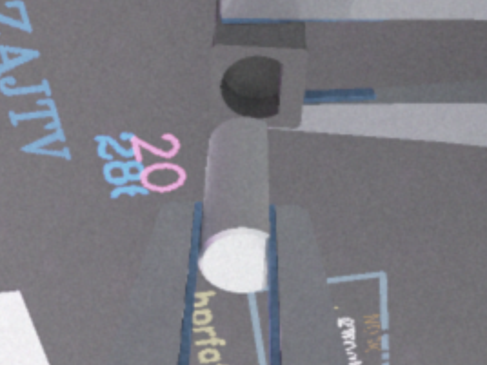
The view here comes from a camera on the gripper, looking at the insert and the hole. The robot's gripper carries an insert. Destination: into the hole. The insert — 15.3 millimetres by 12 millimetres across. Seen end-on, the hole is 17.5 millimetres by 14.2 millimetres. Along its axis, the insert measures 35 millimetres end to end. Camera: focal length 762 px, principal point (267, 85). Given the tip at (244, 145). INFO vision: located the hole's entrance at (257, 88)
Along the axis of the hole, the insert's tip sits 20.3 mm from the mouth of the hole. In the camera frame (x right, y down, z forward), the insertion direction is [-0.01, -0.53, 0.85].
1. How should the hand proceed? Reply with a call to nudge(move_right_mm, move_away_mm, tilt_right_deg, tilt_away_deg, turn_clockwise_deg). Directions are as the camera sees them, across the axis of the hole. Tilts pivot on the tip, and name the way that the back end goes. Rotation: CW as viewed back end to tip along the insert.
nudge(2.7, -1.6, 0, 0, 1)
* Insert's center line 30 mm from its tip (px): (242, 244)
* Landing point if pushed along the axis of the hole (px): (246, 93)
